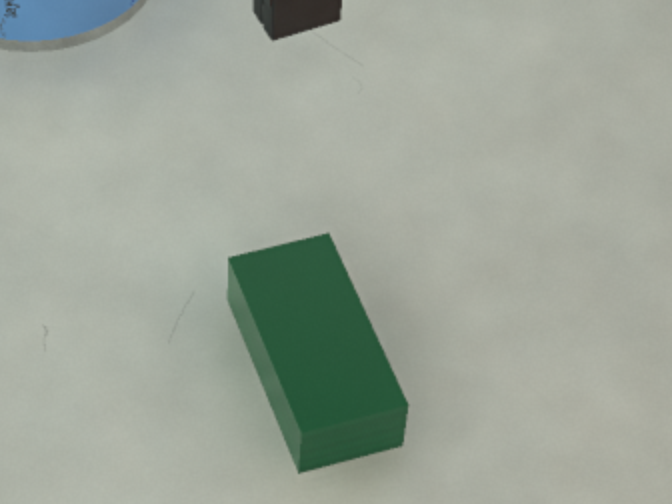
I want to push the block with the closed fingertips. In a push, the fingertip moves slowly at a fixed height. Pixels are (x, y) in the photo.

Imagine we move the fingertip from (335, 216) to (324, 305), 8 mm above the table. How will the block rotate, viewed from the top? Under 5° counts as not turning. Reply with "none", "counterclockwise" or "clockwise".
none
